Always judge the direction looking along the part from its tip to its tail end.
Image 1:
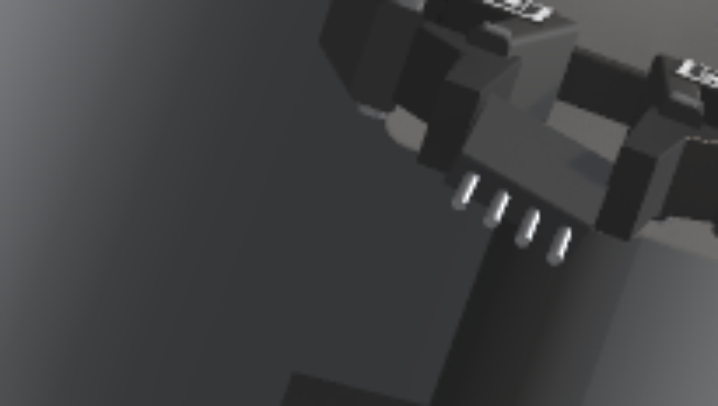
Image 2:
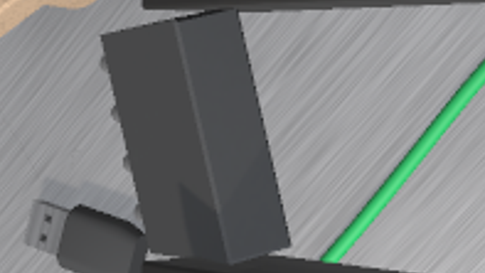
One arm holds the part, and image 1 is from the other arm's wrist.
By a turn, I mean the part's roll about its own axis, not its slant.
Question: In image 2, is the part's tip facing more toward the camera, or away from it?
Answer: Away
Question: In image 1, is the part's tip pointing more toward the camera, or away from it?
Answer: Toward
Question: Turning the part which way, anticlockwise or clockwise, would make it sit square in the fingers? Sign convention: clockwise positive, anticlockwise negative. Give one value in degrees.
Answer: -12.7
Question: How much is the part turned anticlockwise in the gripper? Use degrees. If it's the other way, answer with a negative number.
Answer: -12.7
